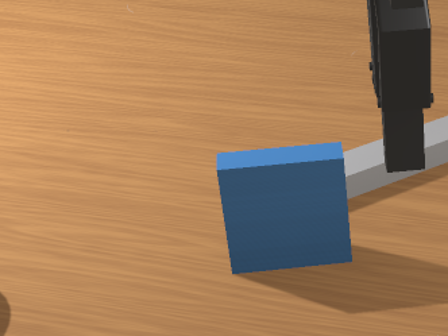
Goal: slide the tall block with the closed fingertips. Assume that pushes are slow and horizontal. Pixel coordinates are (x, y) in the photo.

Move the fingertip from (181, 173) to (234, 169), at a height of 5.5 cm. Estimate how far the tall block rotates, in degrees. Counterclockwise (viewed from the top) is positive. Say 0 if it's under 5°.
0
